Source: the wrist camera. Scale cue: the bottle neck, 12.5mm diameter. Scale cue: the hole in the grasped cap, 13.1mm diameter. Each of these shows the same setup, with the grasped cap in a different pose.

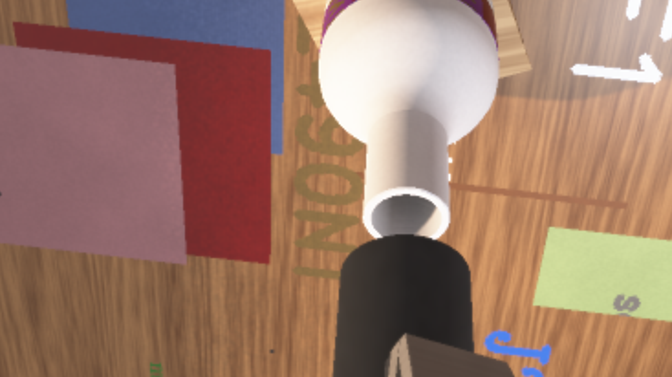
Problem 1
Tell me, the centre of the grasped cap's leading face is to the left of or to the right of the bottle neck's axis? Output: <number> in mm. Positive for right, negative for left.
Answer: 0.0

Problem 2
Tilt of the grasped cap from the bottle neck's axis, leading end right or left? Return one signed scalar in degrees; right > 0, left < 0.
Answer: 0.0

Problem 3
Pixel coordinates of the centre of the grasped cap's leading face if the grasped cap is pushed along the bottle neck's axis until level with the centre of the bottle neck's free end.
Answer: (406, 219)

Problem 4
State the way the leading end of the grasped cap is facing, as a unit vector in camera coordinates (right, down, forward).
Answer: [0.01, -0.71, 0.70]

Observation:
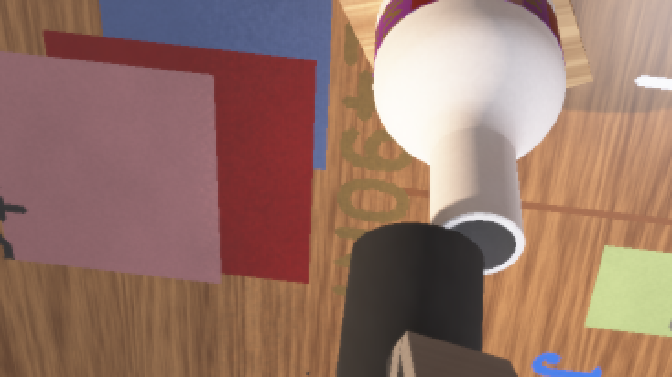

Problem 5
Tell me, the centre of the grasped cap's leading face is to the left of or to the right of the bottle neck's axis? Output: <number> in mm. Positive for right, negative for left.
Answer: -7.9

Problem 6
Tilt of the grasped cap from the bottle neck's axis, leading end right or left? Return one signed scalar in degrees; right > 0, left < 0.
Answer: +4.1

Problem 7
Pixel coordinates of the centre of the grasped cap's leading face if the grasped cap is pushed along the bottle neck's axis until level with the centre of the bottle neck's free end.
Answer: (417, 247)

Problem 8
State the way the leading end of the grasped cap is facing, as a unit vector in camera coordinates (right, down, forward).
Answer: [0.08, -0.83, 0.56]

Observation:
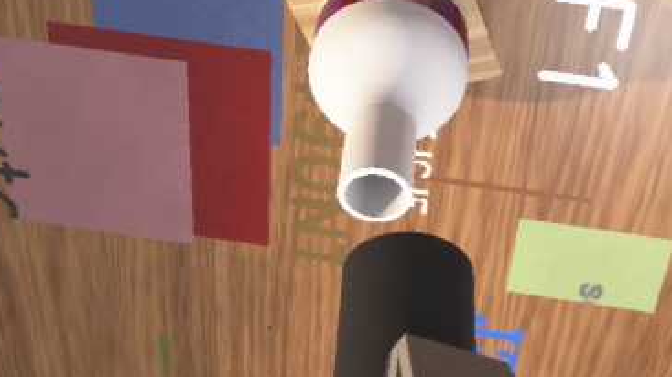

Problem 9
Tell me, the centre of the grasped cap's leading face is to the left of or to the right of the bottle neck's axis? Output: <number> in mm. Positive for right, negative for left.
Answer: +5.9

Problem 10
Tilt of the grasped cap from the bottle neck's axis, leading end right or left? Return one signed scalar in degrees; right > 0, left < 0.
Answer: -1.8

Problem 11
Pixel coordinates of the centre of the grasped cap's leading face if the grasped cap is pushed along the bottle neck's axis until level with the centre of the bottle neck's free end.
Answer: (417, 135)

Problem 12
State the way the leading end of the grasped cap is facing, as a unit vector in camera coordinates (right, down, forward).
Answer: [0.03, -0.74, 0.67]

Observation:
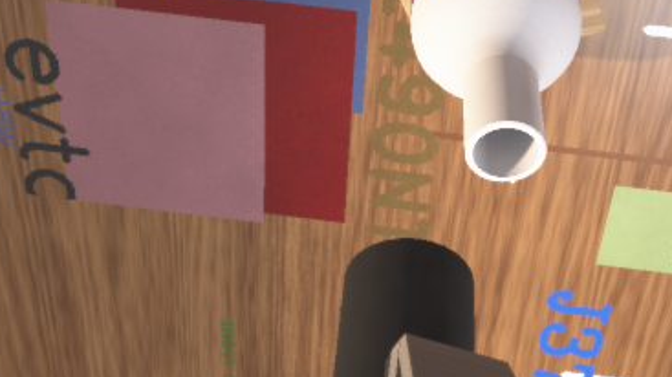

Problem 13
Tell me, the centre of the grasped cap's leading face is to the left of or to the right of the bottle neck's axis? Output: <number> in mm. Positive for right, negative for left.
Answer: -14.3

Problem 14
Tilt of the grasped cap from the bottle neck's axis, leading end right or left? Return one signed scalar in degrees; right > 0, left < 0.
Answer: +0.8

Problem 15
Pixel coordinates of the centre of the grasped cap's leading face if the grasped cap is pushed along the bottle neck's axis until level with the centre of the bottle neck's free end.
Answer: (412, 160)

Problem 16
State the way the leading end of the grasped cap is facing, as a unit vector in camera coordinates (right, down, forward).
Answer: [0.04, -0.68, 0.73]

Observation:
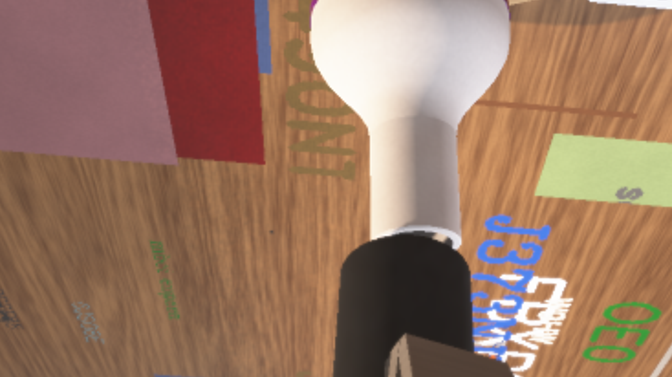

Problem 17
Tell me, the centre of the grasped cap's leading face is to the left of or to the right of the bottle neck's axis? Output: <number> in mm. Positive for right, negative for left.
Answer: -1.6

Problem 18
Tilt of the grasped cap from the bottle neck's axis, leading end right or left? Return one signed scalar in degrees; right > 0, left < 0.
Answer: +1.6

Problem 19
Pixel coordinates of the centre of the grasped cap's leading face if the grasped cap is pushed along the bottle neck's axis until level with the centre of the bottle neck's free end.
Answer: (404, 245)

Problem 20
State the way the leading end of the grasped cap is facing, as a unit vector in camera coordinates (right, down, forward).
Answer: [0.01, -0.71, 0.70]

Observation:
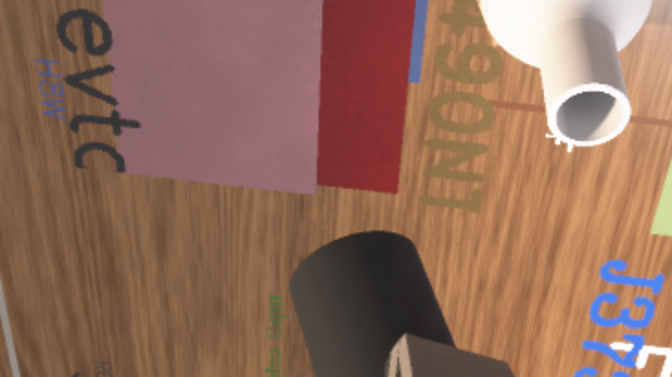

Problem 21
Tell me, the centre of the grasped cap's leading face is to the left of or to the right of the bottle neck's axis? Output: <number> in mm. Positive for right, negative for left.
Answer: -34.4

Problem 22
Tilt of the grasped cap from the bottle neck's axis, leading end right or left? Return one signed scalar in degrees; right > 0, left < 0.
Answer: -18.1

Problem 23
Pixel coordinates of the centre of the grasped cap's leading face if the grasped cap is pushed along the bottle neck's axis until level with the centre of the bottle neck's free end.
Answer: (362, 125)

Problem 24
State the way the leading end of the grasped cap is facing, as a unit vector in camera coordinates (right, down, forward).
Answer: [-0.31, -0.77, 0.56]
